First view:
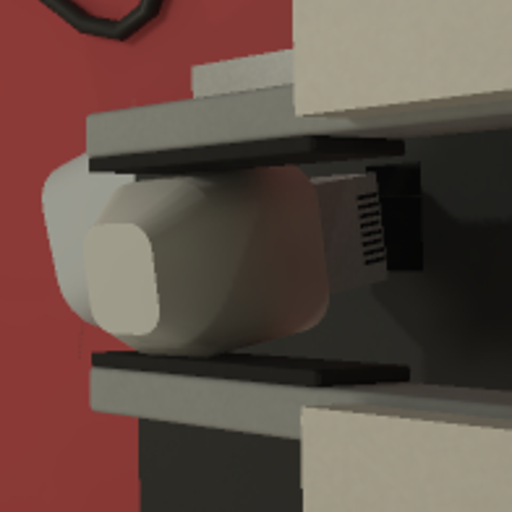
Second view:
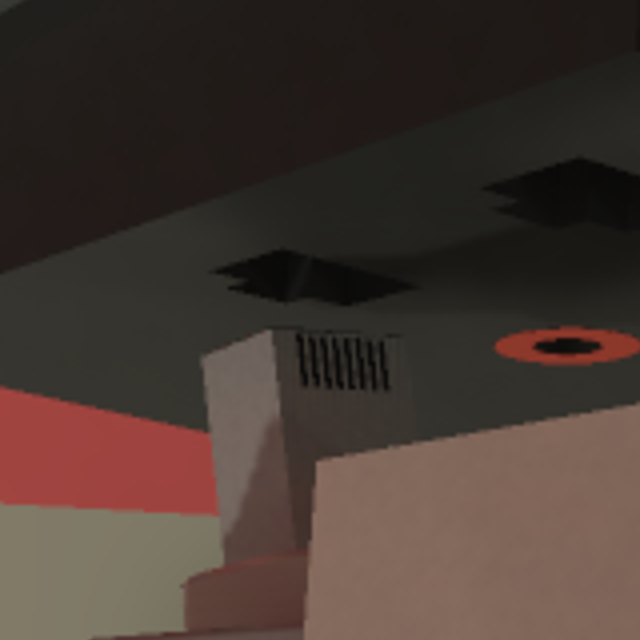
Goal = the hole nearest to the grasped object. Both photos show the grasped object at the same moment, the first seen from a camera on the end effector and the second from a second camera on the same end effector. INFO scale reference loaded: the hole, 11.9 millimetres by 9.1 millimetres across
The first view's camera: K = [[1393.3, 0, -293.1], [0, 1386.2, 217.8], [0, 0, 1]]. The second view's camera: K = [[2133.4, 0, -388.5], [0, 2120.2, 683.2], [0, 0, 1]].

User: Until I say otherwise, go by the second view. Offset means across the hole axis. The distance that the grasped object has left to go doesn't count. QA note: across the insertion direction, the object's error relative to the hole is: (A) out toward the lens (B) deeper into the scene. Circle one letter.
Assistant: B
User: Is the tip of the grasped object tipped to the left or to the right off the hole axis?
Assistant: Left
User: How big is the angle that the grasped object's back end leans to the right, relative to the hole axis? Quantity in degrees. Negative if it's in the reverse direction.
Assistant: 10
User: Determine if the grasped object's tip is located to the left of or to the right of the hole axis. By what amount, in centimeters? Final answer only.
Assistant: Left, 0.05 cm
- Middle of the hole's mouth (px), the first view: (393, 217)
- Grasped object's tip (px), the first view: (355, 226)
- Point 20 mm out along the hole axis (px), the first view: (258, 216)
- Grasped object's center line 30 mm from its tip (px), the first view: (169, 268)
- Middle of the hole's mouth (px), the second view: (315, 278)
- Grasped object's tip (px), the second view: (303, 344)
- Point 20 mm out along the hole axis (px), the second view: (292, 577)
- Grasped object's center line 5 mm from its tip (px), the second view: (311, 417)
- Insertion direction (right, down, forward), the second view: [0.10, -0.99, 0.08]
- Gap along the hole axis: 0.39 cm
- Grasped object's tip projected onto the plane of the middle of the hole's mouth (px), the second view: (307, 287)
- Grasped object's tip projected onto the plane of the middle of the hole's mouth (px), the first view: (380, 227)
